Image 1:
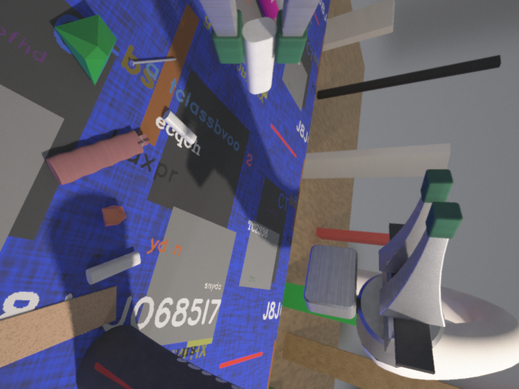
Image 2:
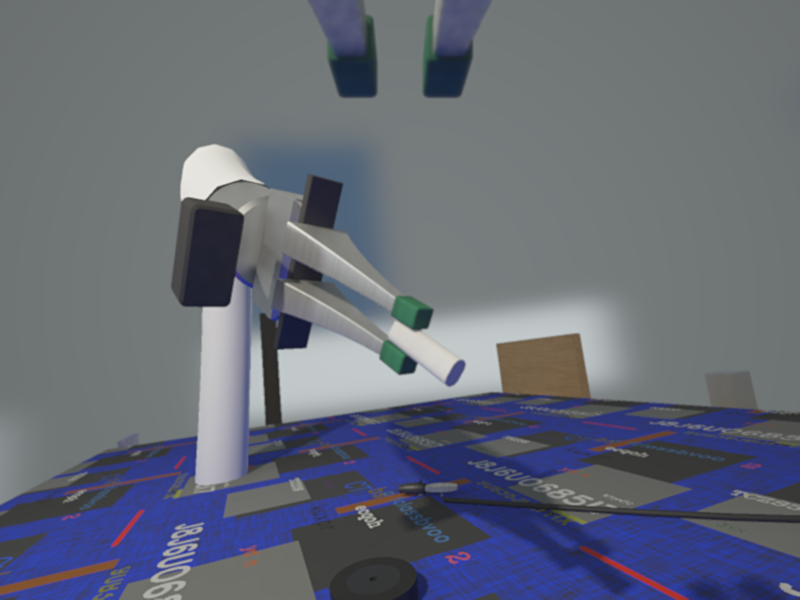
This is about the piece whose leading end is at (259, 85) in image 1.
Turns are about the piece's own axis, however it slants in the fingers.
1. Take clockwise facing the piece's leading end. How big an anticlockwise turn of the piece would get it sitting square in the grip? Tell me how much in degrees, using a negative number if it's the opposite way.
16

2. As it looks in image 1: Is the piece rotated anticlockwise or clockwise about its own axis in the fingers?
anticlockwise

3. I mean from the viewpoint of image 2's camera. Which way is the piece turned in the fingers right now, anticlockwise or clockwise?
clockwise

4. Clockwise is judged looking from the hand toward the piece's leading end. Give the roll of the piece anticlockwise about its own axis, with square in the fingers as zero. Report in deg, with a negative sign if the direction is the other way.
16
